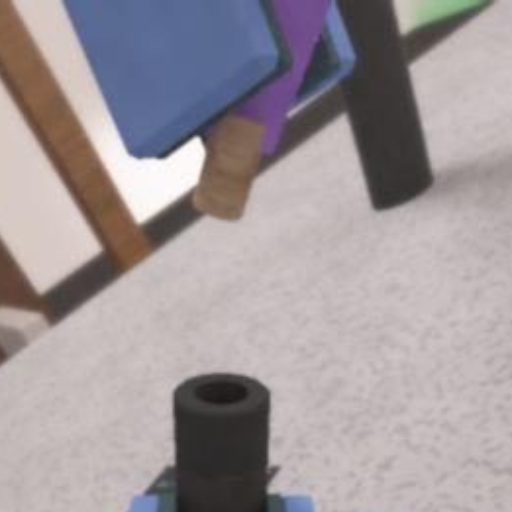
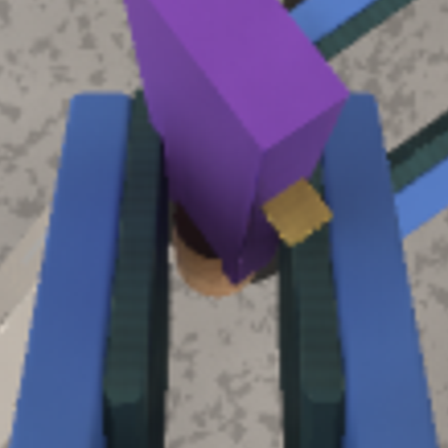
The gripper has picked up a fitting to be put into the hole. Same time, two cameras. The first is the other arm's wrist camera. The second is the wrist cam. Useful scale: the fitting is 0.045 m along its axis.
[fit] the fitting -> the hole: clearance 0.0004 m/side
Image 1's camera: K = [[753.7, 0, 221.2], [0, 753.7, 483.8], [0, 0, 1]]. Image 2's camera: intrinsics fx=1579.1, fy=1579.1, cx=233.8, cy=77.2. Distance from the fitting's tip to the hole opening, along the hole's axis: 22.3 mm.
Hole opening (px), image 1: (221, 391)
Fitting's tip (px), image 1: (217, 209)
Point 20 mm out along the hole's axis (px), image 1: (221, 237)
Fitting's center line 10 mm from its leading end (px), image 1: (241, 124)
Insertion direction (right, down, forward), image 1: [0.00, 0.84, 0.54]
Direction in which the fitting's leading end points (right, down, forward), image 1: [-0.27, 0.73, 0.63]
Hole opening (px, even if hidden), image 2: (237, 213)
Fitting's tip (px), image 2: (217, 257)
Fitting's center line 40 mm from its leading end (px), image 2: (226, 60)
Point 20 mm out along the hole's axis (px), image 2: (256, 218)
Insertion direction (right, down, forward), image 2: [-0.07, 0.07, 1.00]
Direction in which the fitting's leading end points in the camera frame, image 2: [-0.02, 0.37, 0.93]
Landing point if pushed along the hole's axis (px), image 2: (202, 245)
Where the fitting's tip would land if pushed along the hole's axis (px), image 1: (217, 378)
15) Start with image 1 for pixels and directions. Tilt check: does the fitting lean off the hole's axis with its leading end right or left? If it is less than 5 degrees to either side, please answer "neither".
Left
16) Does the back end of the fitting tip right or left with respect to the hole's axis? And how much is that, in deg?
Right, 16 degrees
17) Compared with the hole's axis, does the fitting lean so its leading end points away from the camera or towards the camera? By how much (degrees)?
Away, 8 degrees
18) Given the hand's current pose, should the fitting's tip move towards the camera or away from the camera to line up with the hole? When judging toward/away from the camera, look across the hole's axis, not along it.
Towards
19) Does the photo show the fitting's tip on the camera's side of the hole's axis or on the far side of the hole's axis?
Far side
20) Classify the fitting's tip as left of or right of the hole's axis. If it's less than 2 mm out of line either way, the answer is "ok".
ok
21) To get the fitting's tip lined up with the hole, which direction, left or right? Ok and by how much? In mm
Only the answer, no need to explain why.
Right, 0.5 mm
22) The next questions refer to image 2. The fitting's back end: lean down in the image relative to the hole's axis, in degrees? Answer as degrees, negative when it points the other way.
-18
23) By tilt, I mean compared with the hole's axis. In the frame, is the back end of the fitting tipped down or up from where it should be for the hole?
up
